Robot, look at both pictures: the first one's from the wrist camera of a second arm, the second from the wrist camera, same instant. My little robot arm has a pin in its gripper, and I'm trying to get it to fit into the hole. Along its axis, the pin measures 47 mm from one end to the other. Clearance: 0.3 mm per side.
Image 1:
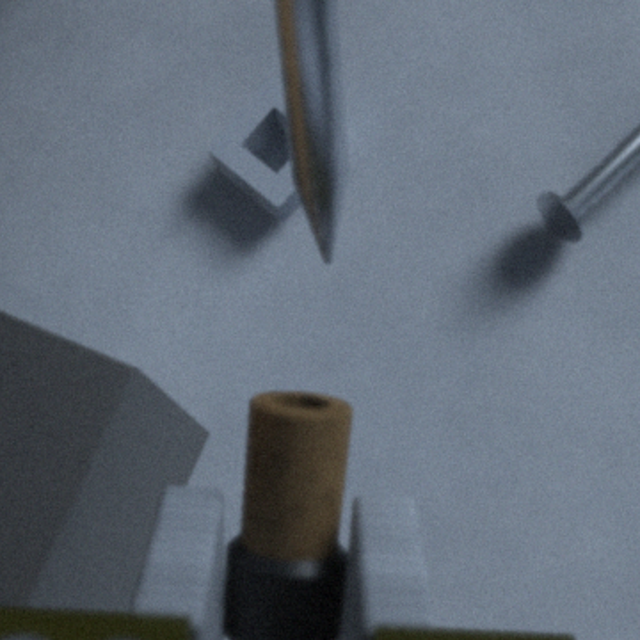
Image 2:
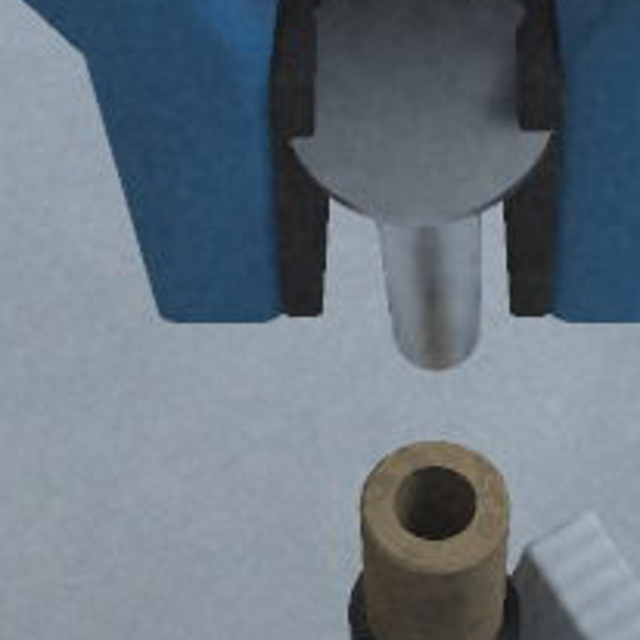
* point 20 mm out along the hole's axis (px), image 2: [436, 354]
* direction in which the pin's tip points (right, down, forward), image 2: [0.03, 0.37, 0.93]
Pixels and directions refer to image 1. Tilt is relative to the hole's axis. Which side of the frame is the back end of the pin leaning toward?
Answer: Left
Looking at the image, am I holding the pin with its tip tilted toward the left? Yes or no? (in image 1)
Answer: No
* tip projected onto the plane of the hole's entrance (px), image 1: [315, 398]
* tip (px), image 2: [439, 365]
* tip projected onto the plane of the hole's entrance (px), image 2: [438, 474]
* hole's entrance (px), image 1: [301, 401]
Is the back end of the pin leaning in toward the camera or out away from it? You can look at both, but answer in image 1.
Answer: toward
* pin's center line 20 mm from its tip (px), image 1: [310, 56]
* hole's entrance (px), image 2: [435, 502]
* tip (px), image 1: [328, 262]
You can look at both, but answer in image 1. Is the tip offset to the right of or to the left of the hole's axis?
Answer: right
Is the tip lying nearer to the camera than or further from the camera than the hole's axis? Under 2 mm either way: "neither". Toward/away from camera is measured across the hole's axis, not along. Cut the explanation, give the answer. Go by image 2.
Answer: further
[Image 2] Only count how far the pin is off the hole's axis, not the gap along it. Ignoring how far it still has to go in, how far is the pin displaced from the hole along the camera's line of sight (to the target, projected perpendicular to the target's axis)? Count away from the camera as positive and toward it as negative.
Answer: +3 mm
